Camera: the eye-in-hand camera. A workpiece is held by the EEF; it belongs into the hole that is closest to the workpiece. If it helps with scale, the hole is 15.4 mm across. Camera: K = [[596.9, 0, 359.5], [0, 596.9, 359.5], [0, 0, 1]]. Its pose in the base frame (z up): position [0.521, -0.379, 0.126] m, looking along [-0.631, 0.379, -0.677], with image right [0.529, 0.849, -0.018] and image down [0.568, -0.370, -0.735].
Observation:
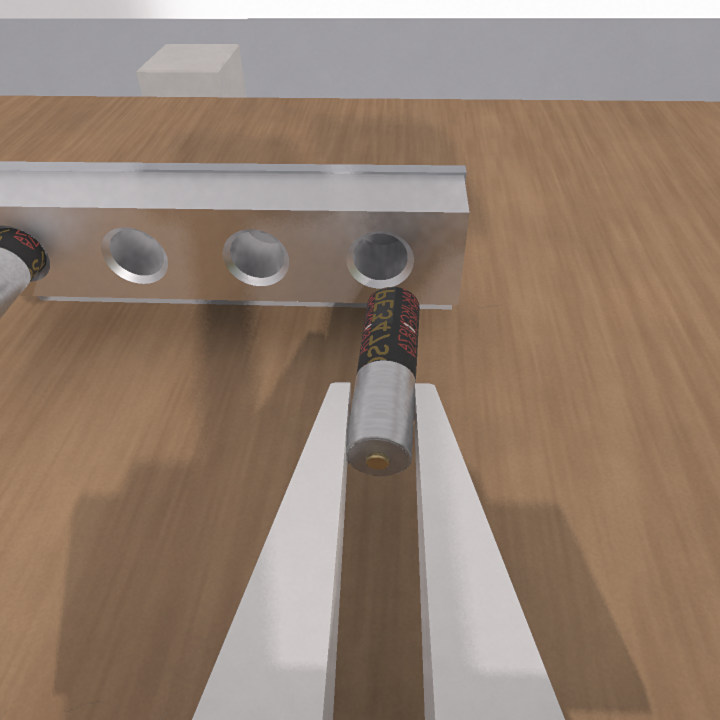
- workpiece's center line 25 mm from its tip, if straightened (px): [391, 370]

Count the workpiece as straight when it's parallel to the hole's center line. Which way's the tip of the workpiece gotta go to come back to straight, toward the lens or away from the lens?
Away

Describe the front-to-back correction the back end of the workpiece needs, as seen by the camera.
Leaning toward the camera

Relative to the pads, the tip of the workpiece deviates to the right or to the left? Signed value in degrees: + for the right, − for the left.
+4

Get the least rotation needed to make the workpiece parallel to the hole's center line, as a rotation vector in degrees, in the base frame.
[-1, -2, 3]
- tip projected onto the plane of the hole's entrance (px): [394, 280]
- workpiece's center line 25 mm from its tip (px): [386, 373]

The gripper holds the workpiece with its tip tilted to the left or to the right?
The tip is tilted to the right.

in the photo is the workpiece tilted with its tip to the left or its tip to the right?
right
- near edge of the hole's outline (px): [380, 236]
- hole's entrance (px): [380, 260]
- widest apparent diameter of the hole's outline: 55 px
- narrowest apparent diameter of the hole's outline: 46 px

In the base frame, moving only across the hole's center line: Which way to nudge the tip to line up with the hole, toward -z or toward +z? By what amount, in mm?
6.6 mm +z
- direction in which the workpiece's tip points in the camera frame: [0.11, -0.71, 0.70]

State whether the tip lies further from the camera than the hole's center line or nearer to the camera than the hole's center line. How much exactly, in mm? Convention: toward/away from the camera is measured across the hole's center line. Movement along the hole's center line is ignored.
6.5 mm further

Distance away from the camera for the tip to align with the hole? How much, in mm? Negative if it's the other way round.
-6.5
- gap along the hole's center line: 12.1 mm
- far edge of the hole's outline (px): [379, 283]
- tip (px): [393, 306]

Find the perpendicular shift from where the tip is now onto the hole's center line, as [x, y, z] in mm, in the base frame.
[-2.3, -3.3, 6.6]
